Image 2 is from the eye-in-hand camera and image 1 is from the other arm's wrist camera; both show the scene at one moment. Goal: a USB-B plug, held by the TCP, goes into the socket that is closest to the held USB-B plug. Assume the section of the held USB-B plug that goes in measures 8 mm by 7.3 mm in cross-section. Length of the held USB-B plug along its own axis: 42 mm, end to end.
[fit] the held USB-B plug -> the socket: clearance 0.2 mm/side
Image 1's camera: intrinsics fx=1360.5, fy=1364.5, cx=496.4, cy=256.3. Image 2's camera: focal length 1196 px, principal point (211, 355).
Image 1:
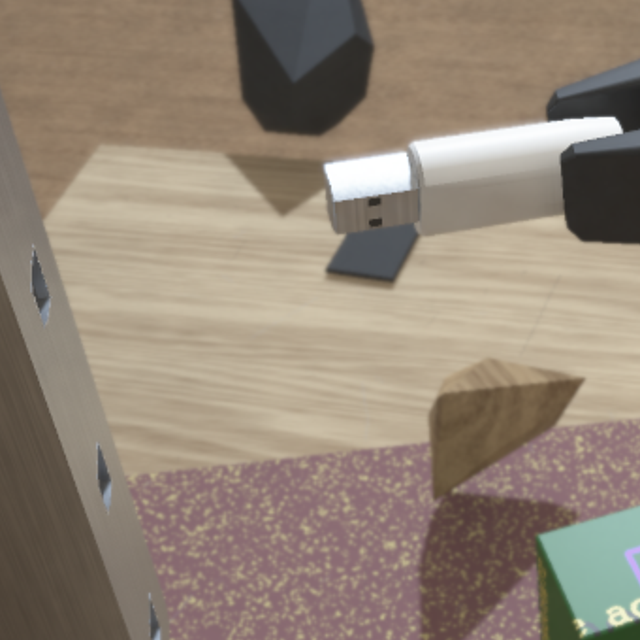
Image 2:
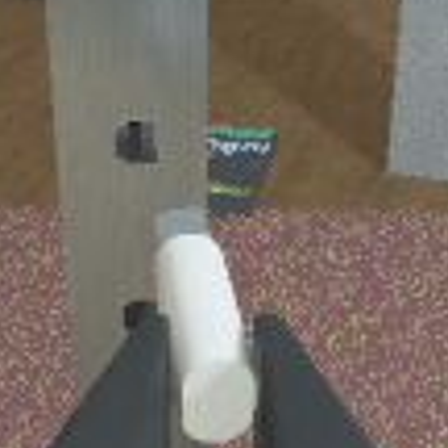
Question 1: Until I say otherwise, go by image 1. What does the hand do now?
Swing the USB-B plug's back end 6° closer to the camera, pivoting on its tip. Shift the USB-B plug 5.6 mm down in the image and 3.5 mm closer to the camera. Then push it straight in.
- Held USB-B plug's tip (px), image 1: (329, 203)
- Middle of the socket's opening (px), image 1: (40, 290)
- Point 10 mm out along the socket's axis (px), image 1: (116, 278)
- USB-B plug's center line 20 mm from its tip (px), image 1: (469, 182)
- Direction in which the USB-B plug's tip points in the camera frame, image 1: [-0.96, 0.16, -0.22]
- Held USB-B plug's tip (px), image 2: (178, 231)
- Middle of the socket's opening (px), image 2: (135, 143)
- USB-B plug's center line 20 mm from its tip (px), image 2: (195, 304)
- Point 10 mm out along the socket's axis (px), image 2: (135, 166)
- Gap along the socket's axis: 39.5 mm
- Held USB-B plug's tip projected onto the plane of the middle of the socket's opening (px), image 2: (168, 129)
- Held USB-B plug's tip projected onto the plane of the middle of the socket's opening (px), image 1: (38, 248)
